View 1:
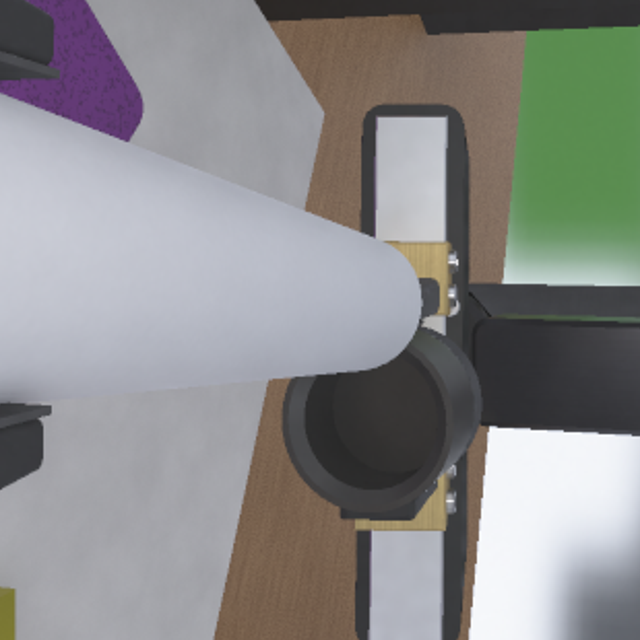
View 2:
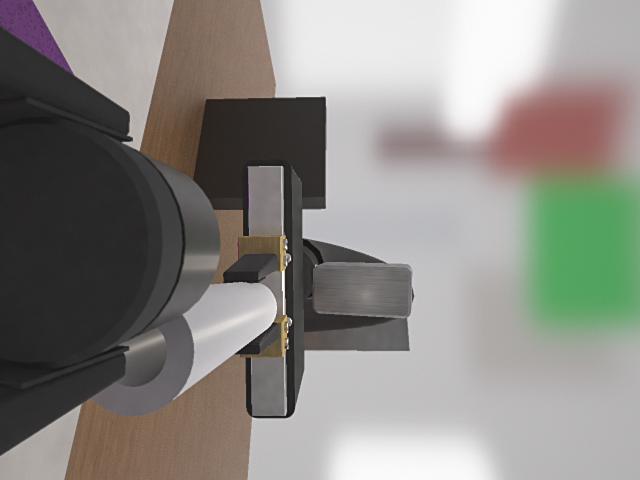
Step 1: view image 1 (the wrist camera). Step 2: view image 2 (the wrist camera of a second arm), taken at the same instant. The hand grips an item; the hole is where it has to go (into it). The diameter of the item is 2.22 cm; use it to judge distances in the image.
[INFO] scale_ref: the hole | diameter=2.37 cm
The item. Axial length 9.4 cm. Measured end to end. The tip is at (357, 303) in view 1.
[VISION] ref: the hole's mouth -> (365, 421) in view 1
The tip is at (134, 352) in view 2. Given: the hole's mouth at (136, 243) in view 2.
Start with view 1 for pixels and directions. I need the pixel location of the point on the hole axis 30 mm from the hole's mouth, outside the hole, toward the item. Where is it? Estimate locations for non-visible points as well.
(287, 459)
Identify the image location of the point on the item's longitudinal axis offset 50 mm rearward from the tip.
(194, 280)
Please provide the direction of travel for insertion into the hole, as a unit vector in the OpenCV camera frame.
[0.20, 0.05, 0.98]
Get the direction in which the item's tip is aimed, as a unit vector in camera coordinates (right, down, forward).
[0.19, 0.12, 0.97]
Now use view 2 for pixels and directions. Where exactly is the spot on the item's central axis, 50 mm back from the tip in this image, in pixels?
(218, 320)
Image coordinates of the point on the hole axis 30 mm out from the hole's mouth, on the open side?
(197, 244)
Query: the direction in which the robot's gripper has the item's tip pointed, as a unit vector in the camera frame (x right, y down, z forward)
[-0.05, -0.09, -1.00]
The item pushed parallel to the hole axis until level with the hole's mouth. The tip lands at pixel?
(128, 355)
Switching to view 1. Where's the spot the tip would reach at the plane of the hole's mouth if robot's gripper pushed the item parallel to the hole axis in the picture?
(360, 302)
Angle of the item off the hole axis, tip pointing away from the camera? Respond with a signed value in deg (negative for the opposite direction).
+1
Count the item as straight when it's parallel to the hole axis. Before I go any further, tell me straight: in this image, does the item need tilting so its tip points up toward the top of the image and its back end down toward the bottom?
Yes
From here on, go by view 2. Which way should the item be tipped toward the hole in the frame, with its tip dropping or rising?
dropping
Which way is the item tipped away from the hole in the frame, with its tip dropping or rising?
rising
